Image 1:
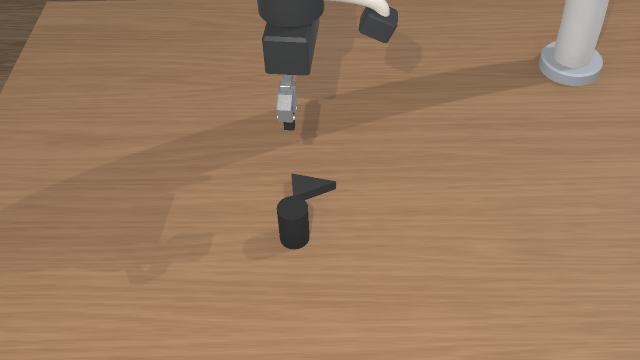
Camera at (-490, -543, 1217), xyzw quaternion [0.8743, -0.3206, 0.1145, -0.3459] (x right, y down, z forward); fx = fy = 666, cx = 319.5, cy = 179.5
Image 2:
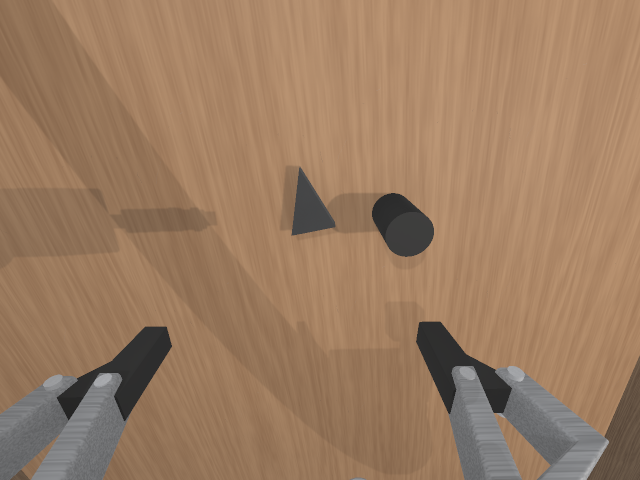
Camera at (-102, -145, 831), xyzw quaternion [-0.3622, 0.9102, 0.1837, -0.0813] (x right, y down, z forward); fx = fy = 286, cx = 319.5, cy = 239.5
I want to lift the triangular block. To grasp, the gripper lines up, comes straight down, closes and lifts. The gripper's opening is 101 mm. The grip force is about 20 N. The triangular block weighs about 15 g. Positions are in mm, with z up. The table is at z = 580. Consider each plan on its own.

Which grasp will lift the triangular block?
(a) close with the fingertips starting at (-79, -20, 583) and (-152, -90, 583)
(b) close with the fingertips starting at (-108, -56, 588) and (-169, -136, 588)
(b)

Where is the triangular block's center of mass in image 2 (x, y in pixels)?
(309, 209)
